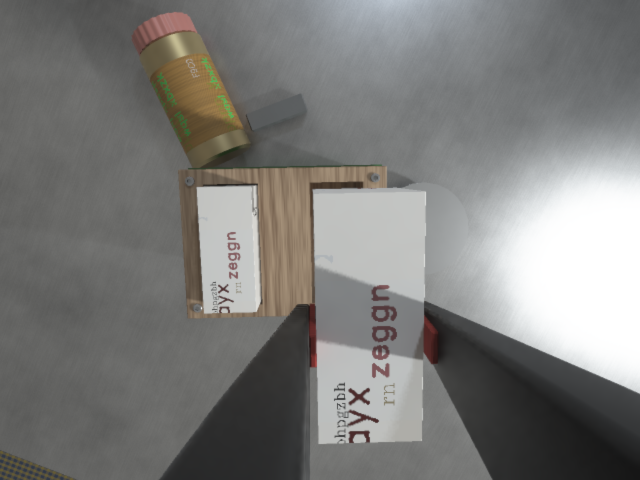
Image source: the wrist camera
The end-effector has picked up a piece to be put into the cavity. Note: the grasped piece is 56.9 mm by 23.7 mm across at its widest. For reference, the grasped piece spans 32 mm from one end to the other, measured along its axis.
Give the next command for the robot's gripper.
It's lined up and straight, so push it straight in.
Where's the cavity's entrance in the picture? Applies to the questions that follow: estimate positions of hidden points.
(337, 243)
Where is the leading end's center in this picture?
(355, 286)
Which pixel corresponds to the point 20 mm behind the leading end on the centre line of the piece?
(363, 306)
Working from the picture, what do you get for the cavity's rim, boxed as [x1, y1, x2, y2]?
[309, 181, 364, 303]
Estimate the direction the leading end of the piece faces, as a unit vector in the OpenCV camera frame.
[-0.02, -0.14, 0.99]
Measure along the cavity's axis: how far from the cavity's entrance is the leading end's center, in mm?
Unclear from nearly end-on: roughly 77 to 99 mm. A side view would help.
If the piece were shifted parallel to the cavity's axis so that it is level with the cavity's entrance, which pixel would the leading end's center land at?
(337, 243)
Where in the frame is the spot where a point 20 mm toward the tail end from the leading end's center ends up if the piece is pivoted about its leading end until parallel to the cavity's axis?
(363, 306)
